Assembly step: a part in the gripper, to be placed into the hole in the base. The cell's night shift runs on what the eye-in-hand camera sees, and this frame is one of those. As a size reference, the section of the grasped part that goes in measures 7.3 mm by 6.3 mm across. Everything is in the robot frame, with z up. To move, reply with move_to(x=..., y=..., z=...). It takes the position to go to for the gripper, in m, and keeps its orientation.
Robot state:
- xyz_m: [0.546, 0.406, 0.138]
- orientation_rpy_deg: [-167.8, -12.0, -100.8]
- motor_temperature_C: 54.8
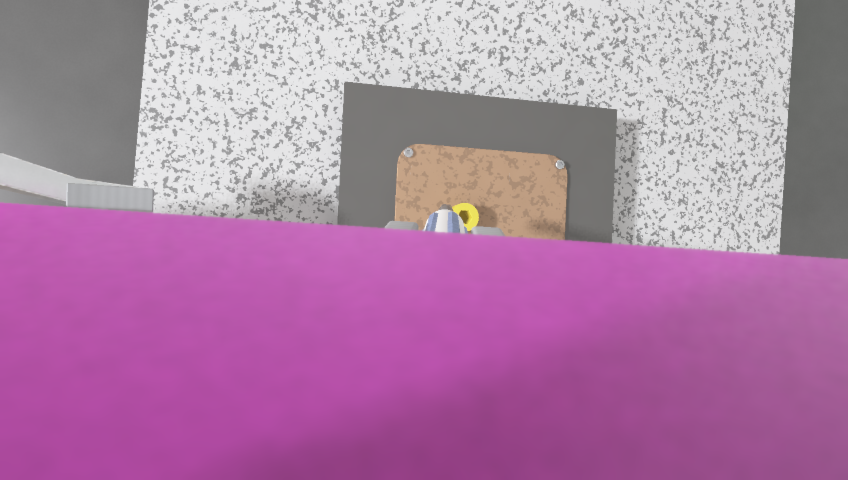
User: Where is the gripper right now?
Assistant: [0.546, 0.406, 0.138]
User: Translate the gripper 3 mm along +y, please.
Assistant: move_to(x=0.546, y=0.409, z=0.138)
